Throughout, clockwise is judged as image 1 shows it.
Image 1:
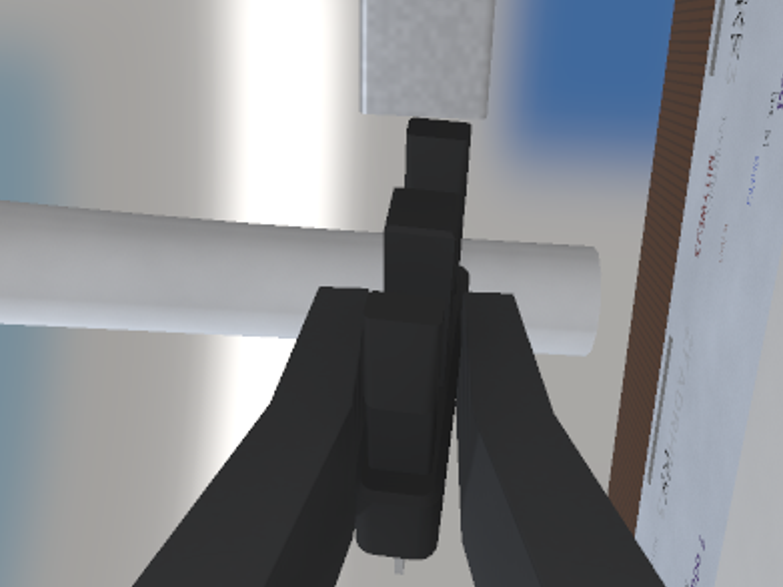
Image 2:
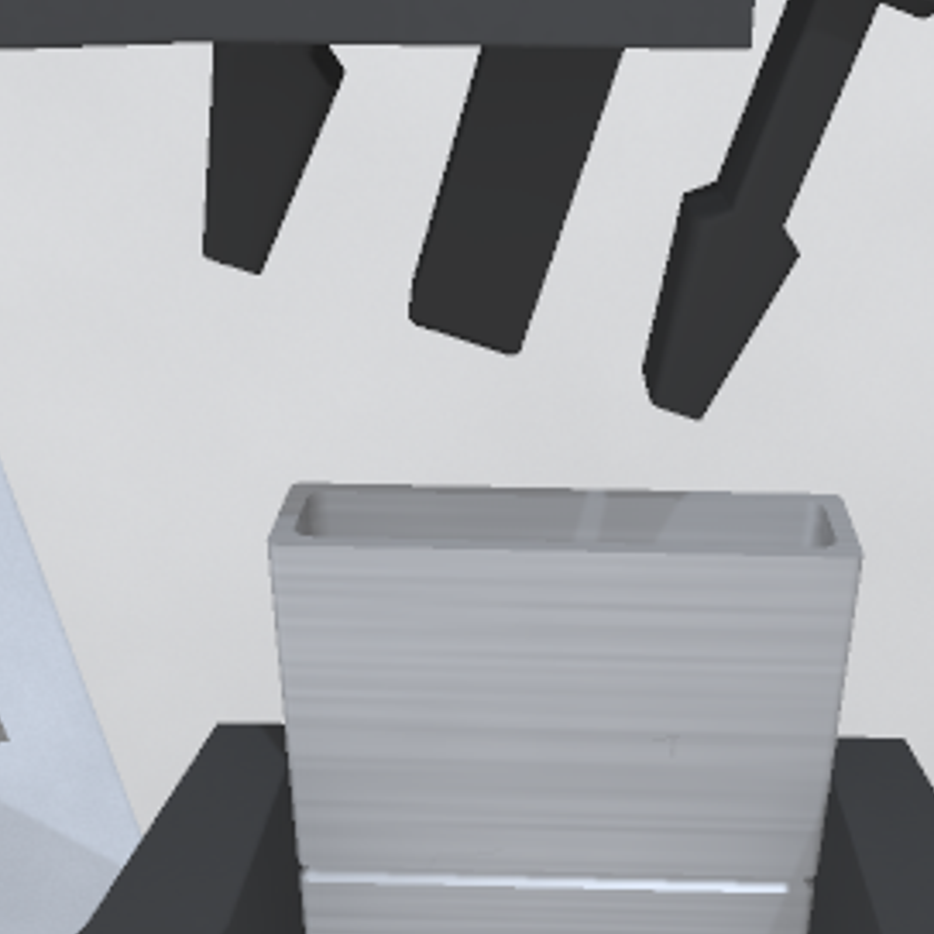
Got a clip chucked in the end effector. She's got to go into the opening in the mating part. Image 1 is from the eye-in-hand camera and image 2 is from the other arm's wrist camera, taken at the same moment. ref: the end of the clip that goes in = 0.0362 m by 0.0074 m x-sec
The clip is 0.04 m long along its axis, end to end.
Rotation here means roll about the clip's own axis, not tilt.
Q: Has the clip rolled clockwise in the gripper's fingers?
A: yes
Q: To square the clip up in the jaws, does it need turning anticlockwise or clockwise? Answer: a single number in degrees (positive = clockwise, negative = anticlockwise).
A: -6
